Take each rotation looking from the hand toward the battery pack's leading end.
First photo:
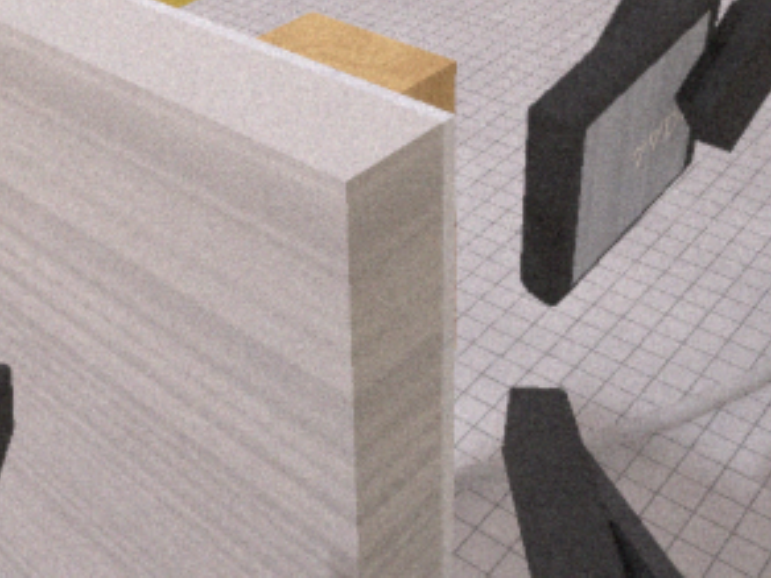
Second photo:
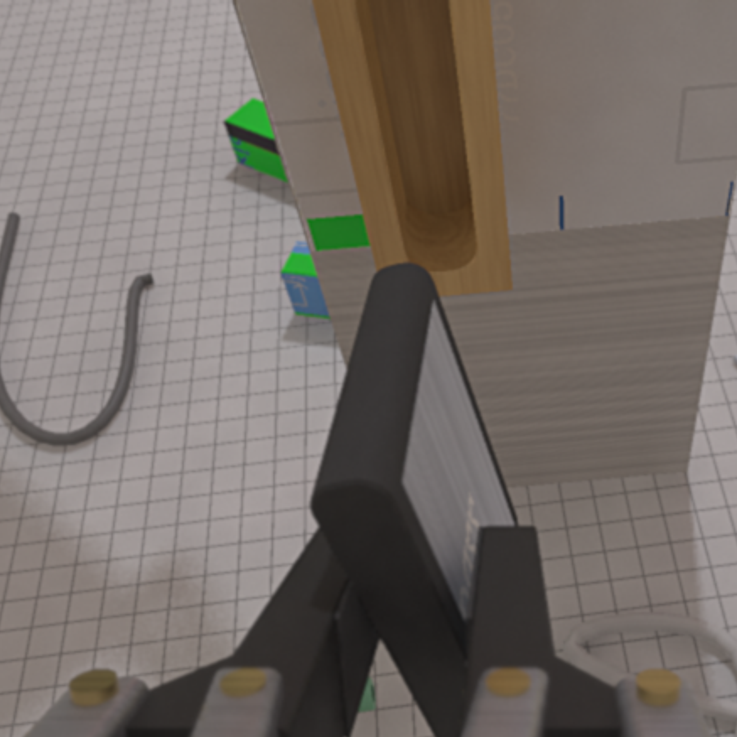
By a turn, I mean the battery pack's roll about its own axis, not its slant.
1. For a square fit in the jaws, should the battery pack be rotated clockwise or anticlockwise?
Clockwise
